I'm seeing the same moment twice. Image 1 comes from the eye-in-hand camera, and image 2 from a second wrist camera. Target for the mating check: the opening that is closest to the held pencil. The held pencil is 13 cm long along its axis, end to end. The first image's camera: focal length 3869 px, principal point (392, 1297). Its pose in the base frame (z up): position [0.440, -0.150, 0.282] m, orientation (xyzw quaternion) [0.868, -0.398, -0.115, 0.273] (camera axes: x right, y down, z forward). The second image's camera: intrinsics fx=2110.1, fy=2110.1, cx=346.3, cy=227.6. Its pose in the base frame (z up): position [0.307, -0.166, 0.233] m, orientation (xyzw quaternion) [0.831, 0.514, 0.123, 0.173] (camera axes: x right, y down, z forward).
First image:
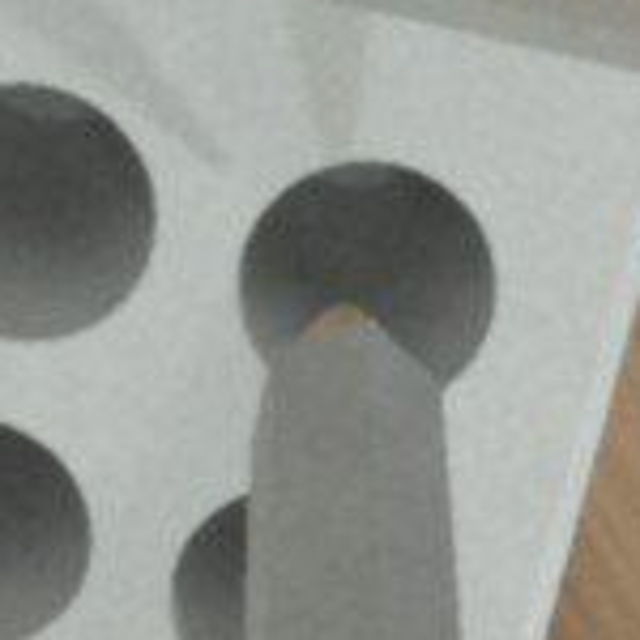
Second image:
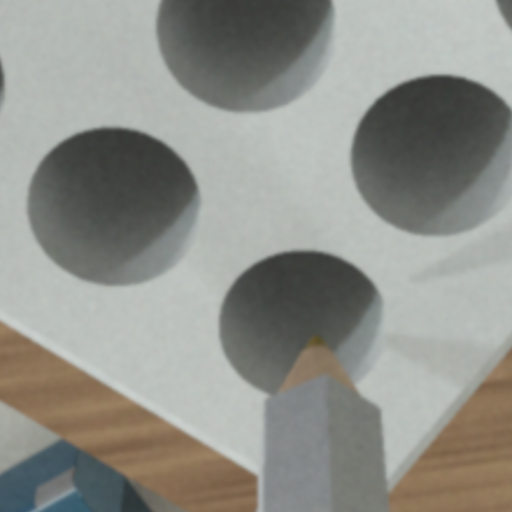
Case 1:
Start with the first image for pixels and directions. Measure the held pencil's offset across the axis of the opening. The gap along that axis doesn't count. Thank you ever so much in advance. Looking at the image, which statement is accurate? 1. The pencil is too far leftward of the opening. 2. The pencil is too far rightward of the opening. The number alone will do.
1

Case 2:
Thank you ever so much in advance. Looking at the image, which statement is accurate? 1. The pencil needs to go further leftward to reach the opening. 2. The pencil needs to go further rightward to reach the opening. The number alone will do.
2

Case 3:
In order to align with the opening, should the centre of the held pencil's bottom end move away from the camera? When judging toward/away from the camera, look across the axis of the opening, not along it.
yes

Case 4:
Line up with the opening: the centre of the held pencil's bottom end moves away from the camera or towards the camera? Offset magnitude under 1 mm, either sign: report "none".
none
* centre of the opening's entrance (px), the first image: (366, 289)
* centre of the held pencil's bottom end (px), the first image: (343, 307)
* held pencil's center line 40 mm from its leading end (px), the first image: (350, 608)
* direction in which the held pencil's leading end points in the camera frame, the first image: [-0.02, -0.57, 0.82]
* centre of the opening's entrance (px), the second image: (303, 326)
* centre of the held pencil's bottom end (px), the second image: (316, 340)
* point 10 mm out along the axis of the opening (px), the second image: (304, 381)
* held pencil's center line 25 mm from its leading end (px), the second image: (321, 495)
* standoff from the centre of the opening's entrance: 5 mm
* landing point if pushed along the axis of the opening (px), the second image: (316, 316)
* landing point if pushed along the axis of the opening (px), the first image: (342, 278)
